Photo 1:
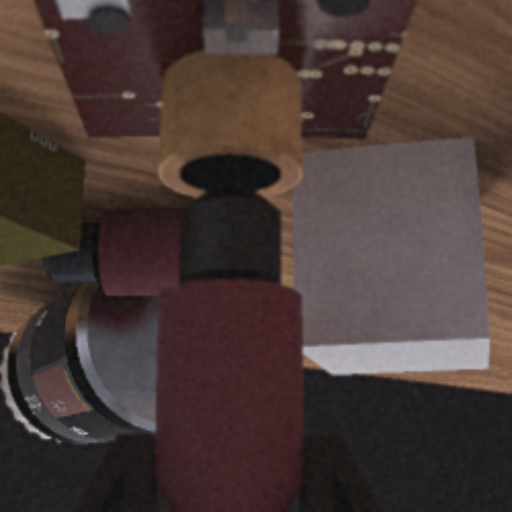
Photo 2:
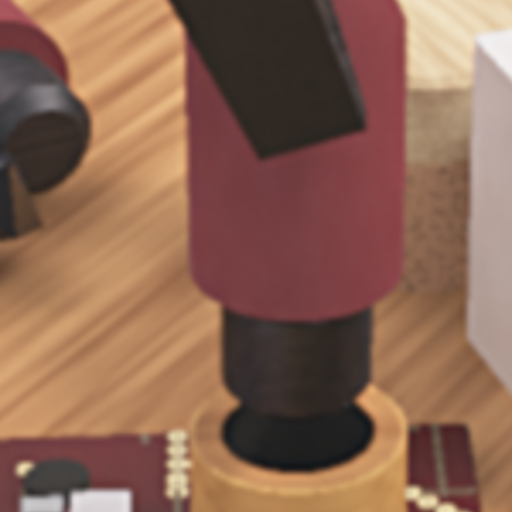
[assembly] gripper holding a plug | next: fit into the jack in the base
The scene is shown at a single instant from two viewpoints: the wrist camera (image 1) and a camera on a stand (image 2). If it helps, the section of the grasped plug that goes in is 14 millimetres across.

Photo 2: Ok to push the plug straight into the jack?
Yes. It's lined up and straight, so push it straight in.
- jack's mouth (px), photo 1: (230,174)
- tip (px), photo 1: (231,201)
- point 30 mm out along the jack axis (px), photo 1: (228,384)
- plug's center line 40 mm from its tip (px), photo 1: (228,491)
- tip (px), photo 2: (297,393)
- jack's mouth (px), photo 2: (298,430)
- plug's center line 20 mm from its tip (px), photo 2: (296,207)
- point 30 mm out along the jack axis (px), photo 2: (295,151)
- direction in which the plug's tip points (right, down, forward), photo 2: [-0.07, 0.86, 0.51]
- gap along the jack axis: 4.1 mm
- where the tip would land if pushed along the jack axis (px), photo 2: (297,429)
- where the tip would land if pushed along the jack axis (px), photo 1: (231,174)
